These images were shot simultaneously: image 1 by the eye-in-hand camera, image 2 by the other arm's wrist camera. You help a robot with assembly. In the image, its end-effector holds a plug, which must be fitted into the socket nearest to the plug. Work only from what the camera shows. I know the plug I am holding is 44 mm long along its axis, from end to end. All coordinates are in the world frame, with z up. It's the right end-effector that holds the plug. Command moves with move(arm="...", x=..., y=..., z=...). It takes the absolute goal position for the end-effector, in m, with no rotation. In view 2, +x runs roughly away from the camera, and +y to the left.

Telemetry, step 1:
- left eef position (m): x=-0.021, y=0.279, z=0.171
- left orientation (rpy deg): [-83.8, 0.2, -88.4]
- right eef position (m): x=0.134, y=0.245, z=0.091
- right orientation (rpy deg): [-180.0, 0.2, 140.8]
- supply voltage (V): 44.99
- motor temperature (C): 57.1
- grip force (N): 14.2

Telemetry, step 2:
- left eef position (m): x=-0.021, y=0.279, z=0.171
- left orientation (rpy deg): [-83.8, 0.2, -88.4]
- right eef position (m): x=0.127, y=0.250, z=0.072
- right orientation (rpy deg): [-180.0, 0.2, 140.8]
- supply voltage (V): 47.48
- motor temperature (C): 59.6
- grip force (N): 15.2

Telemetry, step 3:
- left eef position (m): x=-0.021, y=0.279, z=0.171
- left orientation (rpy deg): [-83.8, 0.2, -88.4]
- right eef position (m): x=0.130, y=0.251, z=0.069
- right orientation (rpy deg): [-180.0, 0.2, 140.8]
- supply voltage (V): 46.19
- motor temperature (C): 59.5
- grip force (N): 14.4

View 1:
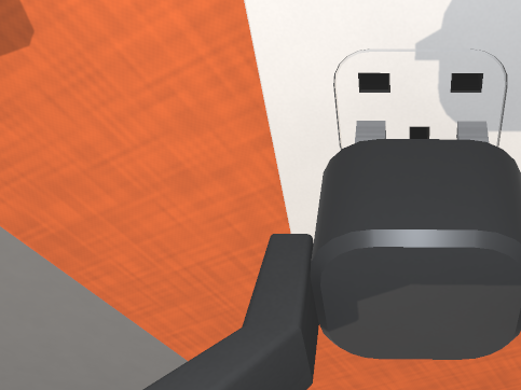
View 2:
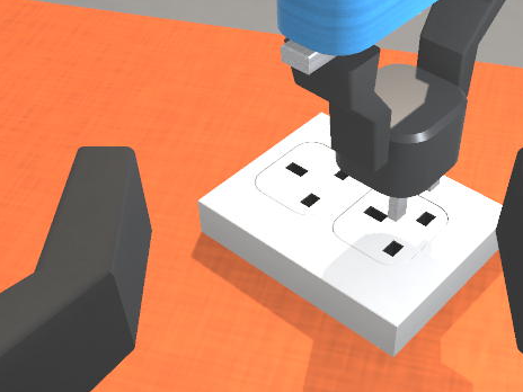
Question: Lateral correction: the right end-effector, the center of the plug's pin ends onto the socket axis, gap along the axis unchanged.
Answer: move(arm="right", x=0.130, y=0.251, z=0.069)
